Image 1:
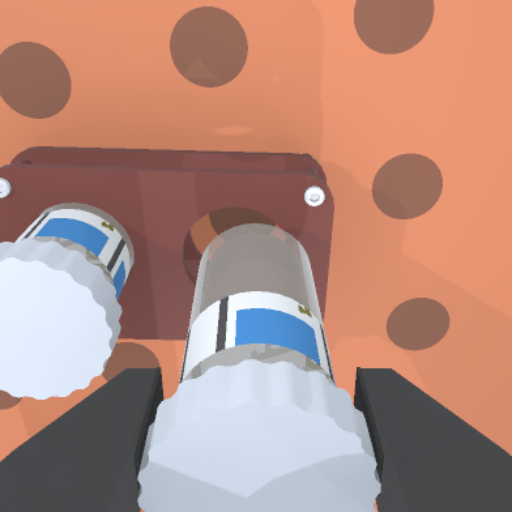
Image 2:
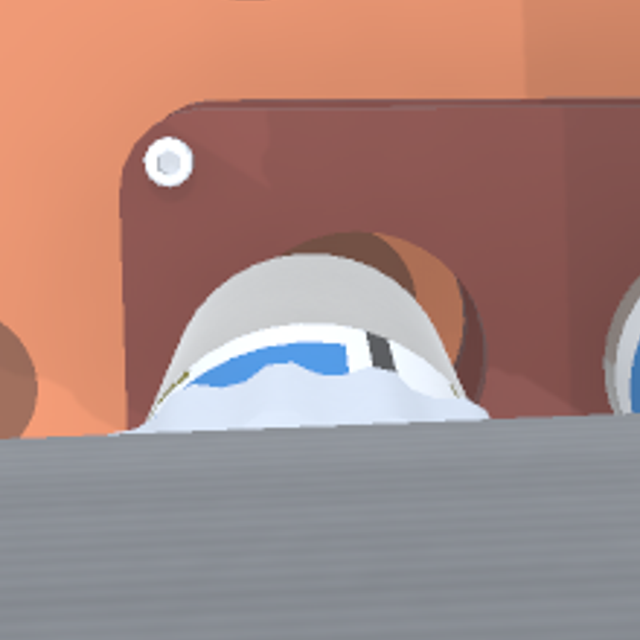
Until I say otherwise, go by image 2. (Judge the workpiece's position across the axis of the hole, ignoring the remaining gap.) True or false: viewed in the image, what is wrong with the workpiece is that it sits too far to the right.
False
